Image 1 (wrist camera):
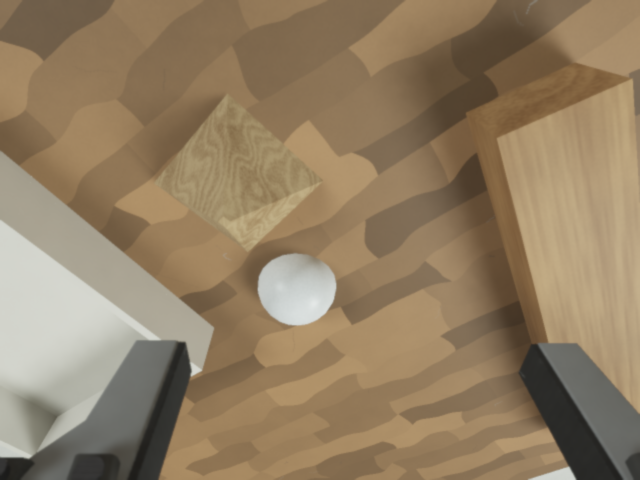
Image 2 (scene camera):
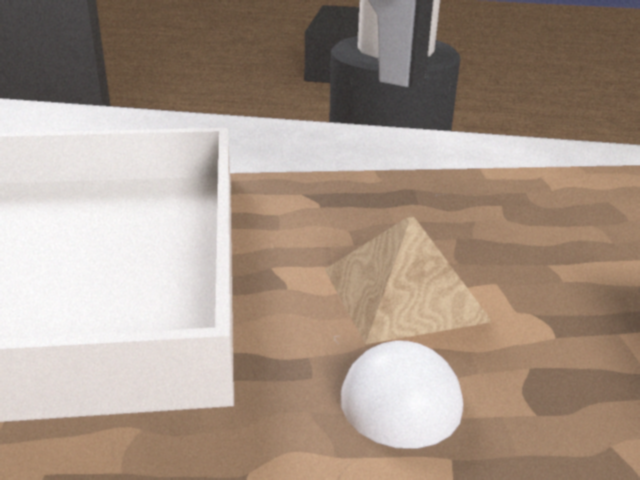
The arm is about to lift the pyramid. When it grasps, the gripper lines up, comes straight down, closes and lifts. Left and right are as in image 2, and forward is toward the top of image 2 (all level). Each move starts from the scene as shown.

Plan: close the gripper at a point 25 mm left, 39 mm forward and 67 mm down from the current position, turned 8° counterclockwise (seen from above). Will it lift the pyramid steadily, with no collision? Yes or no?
No

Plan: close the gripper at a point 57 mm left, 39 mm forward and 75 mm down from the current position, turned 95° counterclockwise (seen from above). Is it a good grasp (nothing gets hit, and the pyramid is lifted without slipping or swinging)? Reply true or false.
false

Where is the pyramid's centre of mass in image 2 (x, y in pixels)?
[405, 275]

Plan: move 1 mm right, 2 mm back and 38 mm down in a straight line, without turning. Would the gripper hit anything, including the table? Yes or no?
No
